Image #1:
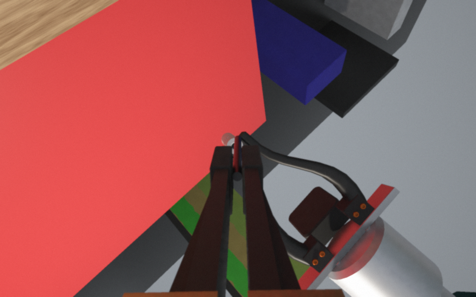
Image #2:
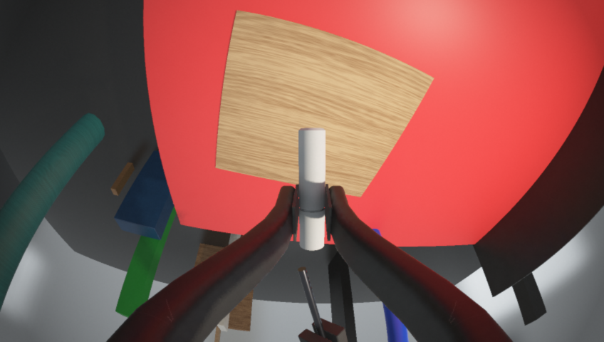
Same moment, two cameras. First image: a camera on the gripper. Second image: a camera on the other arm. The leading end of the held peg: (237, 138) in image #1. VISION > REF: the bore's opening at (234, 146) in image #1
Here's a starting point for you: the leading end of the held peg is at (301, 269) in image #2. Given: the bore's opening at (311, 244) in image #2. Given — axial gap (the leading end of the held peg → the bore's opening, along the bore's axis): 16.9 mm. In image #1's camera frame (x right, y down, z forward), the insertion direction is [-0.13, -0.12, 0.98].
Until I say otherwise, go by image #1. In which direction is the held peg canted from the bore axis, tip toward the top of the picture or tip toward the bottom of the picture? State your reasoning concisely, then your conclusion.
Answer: Tip at (237, 138)
50 mm back along its center line: (237, 166)
If it were straight, that would be at (251, 148)
The difference has a component of 18.6 px toward the bottom of the picture
At about 2.05 px/mm, that's 18.6 / 2.05 = 9.1 mm
Its back end leans asin(9.1 / 50) = 10° that way, so its tip points toward the top of the picture
So: up
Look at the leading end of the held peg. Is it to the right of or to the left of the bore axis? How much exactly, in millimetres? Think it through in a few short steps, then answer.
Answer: Tip at (237, 138), bore at (234, 146)
Gap along the axis ≈ 16.9 mm
Pushed straight in, it lands at (234, 136)
Its miss has a component of 0.1 px left
Scale that way ≈ 1.42 px/mm
Offset = 0.1 / 1.42 = 0.1 mm
So: left, 0.1 mm
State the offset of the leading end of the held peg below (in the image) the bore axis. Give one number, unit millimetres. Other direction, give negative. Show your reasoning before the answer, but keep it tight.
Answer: Tip at (237, 138), bore at (234, 146)
Gap along the axis ≈ 16.9 mm
Pushed straight in, it lands at (234, 136)
Its miss has a component of 9.6 px toward the top of the picture
Scale that way ≈ 1.42 px/mm
Offset = 9.6 / 1.42 = 6.8 mm
So: -6.8
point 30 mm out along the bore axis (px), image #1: (240, 151)
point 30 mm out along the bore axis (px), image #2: (311, 293)
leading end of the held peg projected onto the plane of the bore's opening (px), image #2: (301, 240)
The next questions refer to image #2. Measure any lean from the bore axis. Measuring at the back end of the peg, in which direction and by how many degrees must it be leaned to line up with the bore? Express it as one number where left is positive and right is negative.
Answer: +13°
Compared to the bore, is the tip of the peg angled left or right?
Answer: Left.
